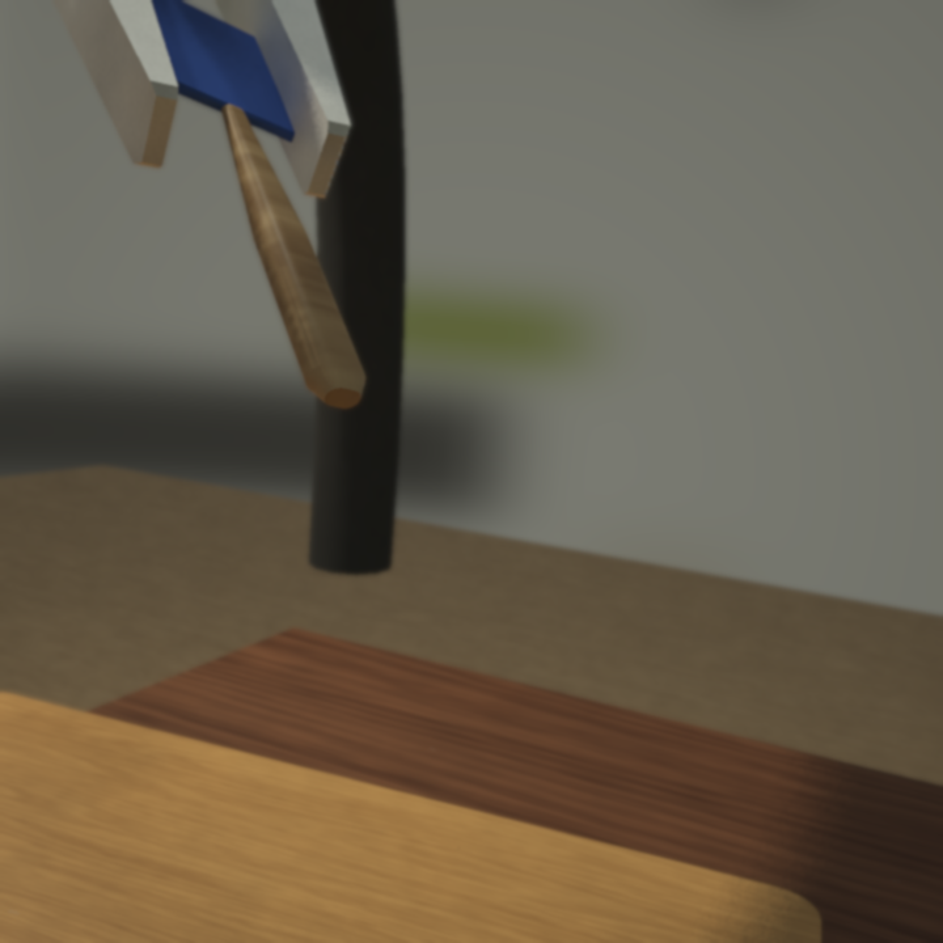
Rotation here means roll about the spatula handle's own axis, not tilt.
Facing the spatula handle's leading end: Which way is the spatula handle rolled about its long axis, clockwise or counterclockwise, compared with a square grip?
Clockwise
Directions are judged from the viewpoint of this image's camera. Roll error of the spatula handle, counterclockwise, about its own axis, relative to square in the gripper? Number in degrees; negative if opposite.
-13
